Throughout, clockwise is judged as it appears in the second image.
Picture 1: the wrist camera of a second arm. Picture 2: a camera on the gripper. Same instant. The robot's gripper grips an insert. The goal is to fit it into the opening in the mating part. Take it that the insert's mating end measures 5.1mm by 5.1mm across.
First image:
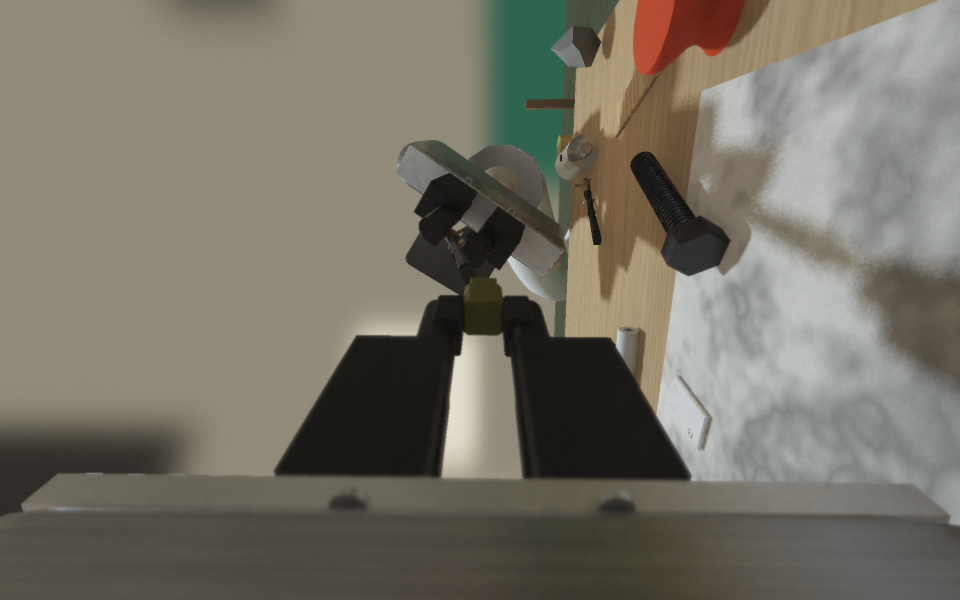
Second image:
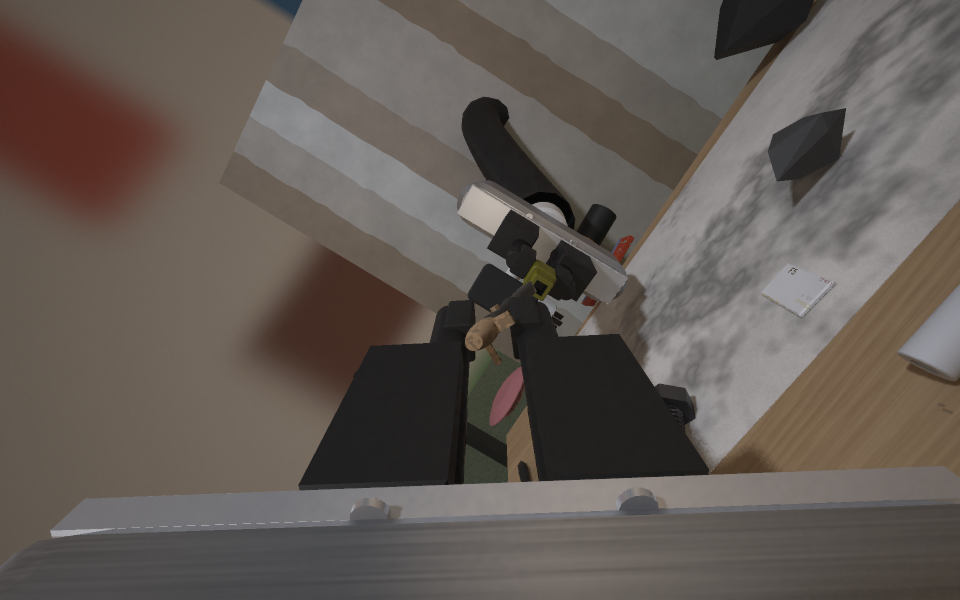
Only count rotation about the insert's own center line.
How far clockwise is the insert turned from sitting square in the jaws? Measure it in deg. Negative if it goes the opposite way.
-30
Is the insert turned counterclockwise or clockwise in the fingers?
Counterclockwise
